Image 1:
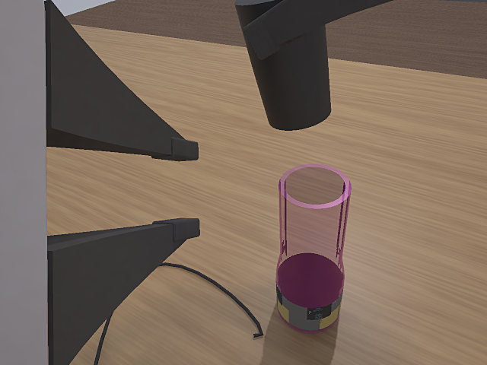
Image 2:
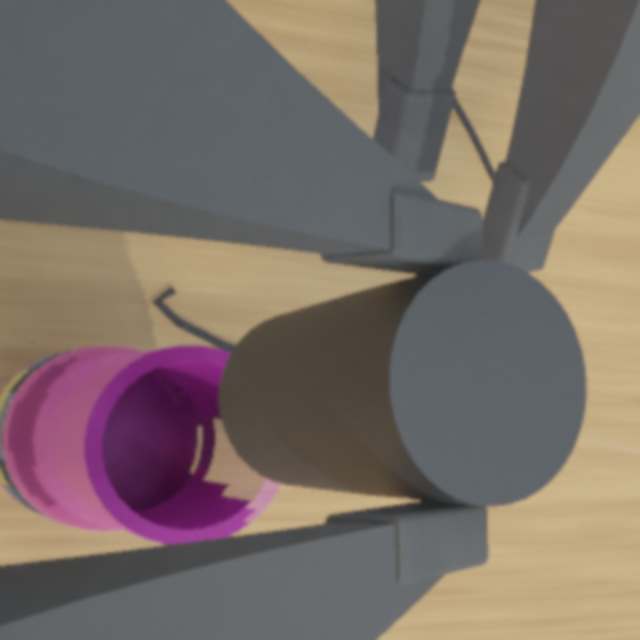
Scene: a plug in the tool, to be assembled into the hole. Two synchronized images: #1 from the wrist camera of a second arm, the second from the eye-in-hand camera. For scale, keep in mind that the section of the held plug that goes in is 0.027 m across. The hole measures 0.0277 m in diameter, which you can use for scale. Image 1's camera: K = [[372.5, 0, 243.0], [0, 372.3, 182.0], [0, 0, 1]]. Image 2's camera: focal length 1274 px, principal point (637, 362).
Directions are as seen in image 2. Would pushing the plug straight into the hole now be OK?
Not yet. Tilt the plug's tail end 2° down in the image and 10° closer to the camera, pivoting on its leading end. Move the plug 7 mm down in the image and 5 mm closer to the camera. Then guide it straight in.
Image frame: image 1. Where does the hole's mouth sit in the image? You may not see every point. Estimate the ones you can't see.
(314, 184)
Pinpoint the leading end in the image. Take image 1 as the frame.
(299, 114)
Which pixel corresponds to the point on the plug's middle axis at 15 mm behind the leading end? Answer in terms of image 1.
(292, 78)
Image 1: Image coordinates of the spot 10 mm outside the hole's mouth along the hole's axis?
(315, 167)
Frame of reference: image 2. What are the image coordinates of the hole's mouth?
(191, 445)
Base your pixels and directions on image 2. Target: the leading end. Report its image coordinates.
(301, 399)
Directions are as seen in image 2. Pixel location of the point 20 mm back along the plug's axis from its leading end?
(378, 392)
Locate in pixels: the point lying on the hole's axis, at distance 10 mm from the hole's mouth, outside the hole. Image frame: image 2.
(208, 446)
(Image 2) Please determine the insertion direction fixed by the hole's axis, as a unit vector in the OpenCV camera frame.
[-0.55, 0.03, 0.83]
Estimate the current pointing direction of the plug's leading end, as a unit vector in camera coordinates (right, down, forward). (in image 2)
[-0.69, 0.06, 0.72]
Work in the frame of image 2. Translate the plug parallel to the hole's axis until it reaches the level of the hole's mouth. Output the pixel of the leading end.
(223, 401)
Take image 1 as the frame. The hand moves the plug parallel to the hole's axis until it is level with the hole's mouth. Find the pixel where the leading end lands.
(297, 190)
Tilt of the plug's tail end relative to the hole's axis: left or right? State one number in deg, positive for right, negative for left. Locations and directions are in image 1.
-10
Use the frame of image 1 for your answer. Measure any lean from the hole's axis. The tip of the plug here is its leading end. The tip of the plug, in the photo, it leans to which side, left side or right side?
right
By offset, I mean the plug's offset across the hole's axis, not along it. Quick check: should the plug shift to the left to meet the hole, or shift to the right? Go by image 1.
It should shift to the right.
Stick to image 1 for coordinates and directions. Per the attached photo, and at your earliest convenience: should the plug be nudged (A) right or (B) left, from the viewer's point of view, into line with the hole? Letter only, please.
A
